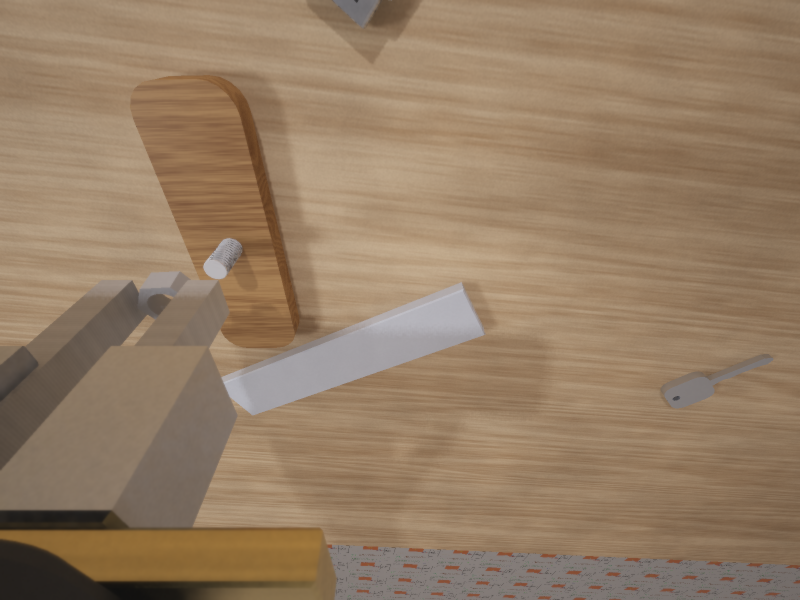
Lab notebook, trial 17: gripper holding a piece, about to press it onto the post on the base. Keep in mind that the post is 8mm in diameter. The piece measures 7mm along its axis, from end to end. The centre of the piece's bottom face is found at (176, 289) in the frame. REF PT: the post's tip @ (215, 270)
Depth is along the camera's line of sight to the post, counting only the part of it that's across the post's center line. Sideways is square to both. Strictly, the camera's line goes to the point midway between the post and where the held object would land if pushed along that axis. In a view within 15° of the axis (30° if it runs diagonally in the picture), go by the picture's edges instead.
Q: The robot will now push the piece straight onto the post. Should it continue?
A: No. Tilt the piece's tail end 6° to the left, pivoting on its leading end. Move the piece 5.2 mm to the right and 5.8 mm further from the camera. Then guide it straight on.
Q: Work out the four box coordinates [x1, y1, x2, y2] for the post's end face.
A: [203, 260, 227, 279]
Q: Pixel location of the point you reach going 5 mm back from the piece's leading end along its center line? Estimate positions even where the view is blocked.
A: (168, 301)
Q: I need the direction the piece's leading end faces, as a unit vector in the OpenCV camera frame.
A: [-0.06, -0.67, 0.74]
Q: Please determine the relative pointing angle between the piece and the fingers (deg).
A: 6°
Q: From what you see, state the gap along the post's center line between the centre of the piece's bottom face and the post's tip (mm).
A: 21.8 mm
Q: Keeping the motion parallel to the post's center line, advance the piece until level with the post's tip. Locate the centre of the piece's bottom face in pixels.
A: (209, 249)
